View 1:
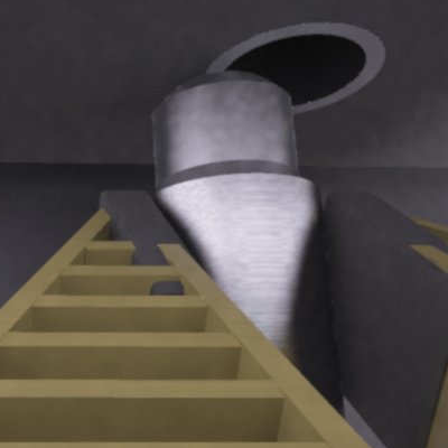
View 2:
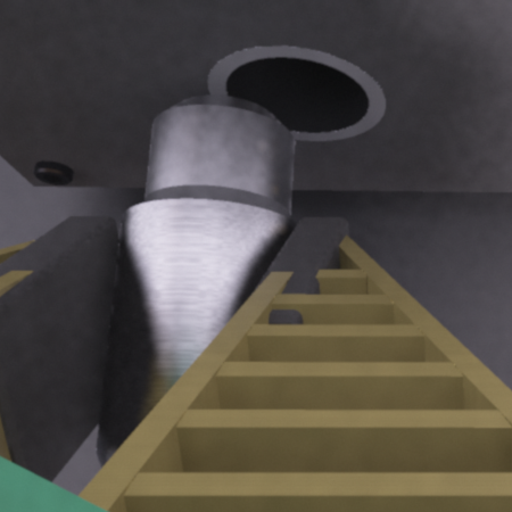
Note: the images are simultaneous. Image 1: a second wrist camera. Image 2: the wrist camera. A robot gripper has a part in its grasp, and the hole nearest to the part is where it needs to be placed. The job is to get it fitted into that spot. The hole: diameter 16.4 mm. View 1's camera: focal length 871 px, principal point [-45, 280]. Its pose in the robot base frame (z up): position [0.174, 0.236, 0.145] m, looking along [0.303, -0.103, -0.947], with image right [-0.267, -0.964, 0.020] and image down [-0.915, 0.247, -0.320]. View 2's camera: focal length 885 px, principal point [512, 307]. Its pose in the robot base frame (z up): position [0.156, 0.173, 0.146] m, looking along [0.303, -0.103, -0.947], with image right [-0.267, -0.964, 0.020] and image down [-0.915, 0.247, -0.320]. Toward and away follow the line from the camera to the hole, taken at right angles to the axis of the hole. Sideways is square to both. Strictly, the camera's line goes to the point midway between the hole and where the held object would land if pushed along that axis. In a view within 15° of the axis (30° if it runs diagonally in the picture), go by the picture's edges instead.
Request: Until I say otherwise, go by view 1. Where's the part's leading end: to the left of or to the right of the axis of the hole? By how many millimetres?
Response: 8.3 mm left

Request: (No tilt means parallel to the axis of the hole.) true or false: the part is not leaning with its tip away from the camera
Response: true

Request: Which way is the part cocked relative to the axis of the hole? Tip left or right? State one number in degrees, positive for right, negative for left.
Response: 1
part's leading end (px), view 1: [218, 93]
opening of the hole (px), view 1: [291, 73]
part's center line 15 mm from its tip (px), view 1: [228, 212]
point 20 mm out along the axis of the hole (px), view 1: [312, 229]
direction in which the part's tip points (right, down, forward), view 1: [0.00, -0.97, 0.24]
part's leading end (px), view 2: [227, 117]
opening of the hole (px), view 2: [298, 97]
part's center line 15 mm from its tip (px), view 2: [216, 238]
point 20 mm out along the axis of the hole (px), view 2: [283, 256]
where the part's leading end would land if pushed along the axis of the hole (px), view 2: [228, 102]
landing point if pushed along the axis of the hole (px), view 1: [217, 78]

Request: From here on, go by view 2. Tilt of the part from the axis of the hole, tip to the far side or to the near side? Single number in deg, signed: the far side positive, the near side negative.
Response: -4

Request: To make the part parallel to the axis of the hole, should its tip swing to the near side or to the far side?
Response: far side

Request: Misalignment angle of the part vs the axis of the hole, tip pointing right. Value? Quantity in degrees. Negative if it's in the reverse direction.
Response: -2

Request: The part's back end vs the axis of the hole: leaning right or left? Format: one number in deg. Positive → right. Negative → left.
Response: 2
